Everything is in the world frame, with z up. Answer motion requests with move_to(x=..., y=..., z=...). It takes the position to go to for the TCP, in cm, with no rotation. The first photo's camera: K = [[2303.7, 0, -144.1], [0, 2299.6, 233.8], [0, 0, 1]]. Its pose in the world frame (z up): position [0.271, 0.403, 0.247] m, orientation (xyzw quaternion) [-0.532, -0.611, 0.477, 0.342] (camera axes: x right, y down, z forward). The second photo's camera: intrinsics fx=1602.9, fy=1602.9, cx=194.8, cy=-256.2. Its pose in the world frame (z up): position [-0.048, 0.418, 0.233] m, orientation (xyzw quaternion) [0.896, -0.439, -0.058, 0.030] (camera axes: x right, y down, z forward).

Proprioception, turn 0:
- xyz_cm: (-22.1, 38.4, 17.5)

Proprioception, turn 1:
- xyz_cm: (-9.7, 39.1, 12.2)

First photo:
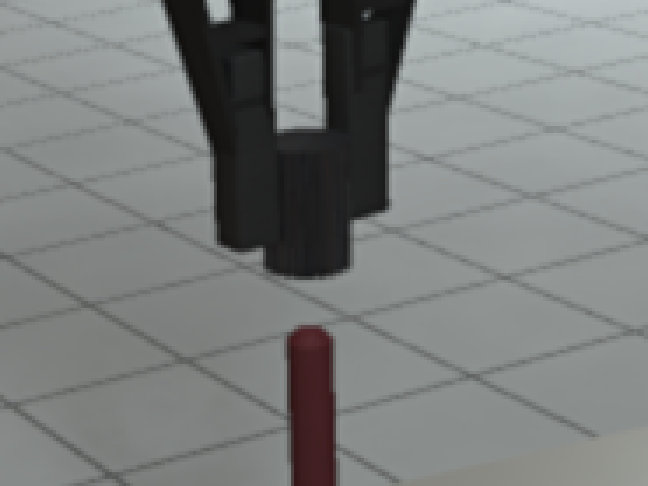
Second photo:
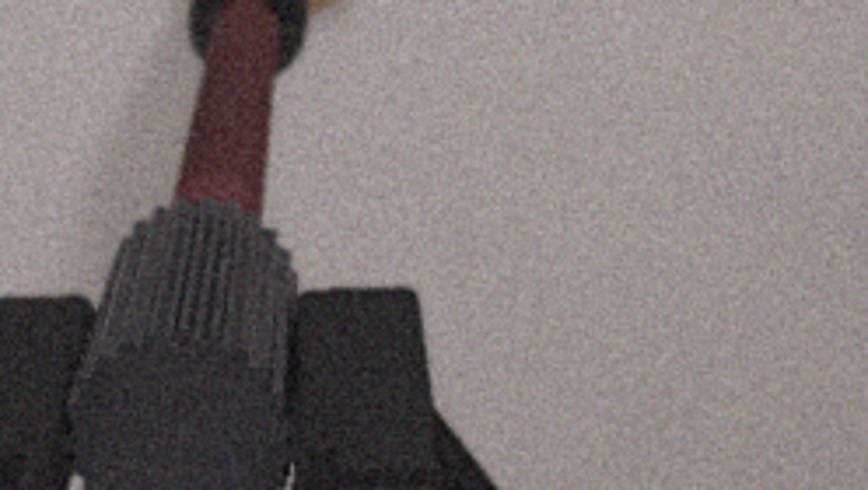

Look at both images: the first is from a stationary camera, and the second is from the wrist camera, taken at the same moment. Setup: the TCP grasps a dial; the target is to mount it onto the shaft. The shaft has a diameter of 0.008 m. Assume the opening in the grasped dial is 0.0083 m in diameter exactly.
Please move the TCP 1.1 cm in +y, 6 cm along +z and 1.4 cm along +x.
move_to(x=-8.3, y=40.2, z=18.2)
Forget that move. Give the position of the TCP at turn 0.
(-22.1, 38.4, 17.5)
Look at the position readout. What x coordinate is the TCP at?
-9.7
